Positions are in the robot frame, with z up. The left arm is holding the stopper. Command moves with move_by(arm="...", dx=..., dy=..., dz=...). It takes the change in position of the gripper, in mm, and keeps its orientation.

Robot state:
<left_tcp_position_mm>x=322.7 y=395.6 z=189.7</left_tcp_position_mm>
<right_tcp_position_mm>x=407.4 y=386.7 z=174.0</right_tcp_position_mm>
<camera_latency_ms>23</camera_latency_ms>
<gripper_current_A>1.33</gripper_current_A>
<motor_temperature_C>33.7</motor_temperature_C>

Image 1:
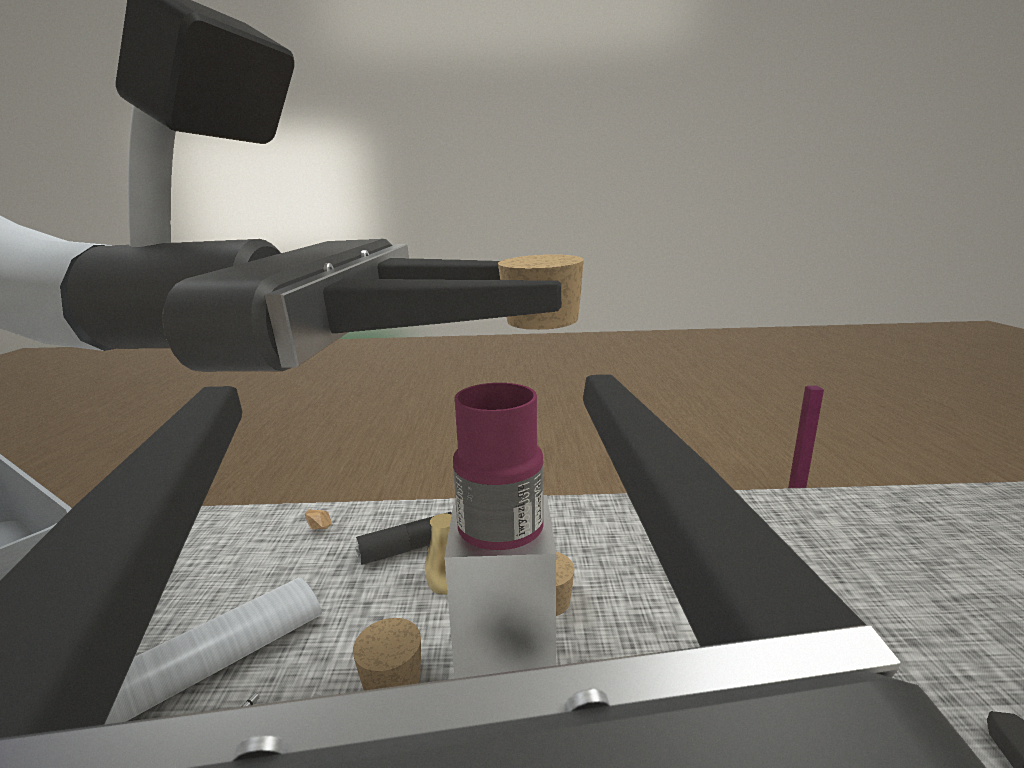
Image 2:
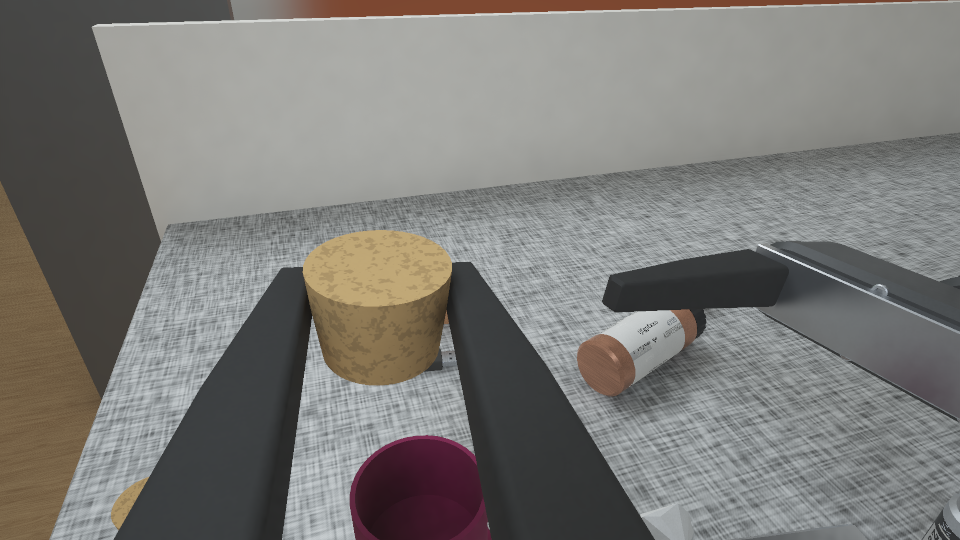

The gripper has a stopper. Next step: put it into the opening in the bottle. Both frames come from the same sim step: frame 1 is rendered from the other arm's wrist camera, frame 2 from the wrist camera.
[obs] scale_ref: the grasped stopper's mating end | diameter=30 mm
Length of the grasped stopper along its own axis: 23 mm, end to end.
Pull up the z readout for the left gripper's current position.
189.7 mm
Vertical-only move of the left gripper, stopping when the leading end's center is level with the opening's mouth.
move_by(arm="left", dx=0.0, dy=0.0, dz=-29.5)
